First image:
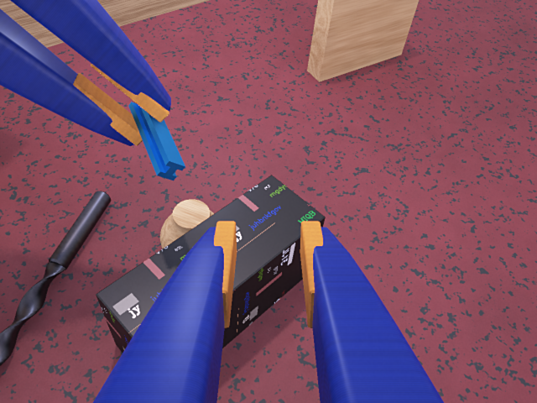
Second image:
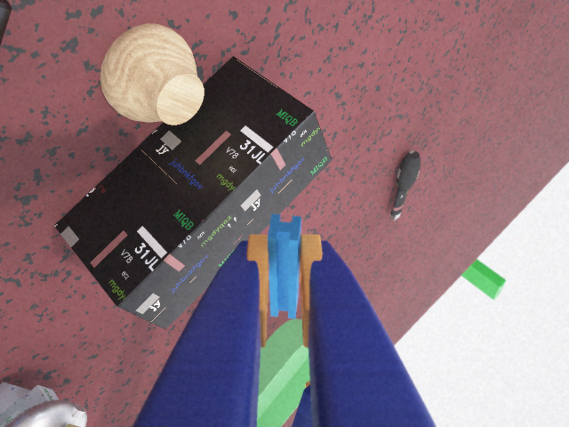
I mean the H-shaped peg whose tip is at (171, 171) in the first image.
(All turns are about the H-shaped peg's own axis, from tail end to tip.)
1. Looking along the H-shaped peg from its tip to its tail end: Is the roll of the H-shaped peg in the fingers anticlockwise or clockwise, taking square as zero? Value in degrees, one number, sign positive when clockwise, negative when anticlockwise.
-7
